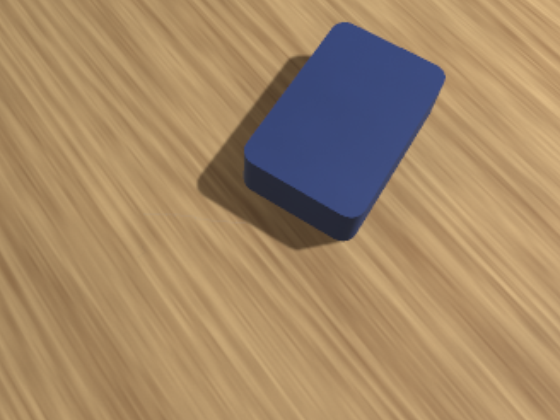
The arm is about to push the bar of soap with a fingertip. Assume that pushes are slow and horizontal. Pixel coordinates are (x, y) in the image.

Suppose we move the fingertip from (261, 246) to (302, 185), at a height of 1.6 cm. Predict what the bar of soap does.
It slides along with almost no turn.
